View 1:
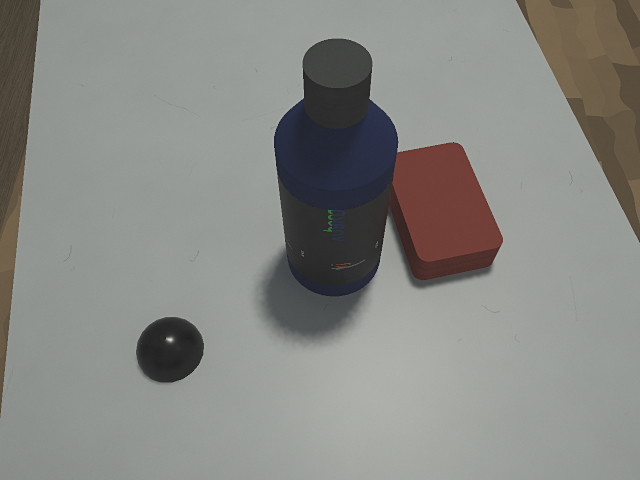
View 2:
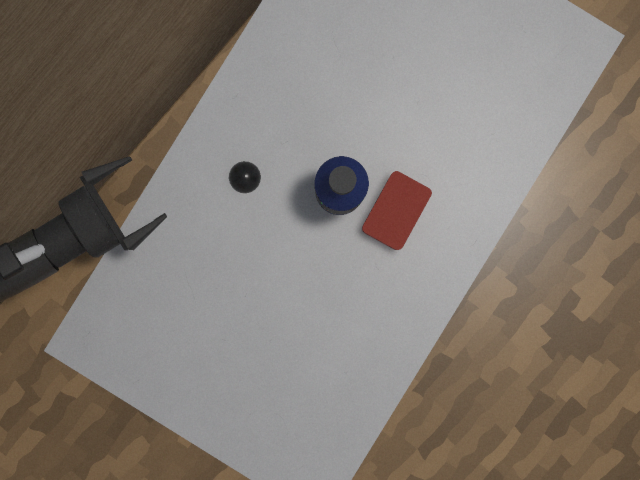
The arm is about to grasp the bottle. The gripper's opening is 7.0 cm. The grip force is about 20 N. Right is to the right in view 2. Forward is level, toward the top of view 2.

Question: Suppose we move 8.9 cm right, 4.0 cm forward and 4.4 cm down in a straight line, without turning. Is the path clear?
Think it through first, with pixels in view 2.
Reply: Path of the gripper's tip: (148, 186) to (231, 154)
Height above the table: 6.2 cm to 1.8 cm
After 8.0 cm, the body of the gripper hits the table at (167, 210).
Answer: No.
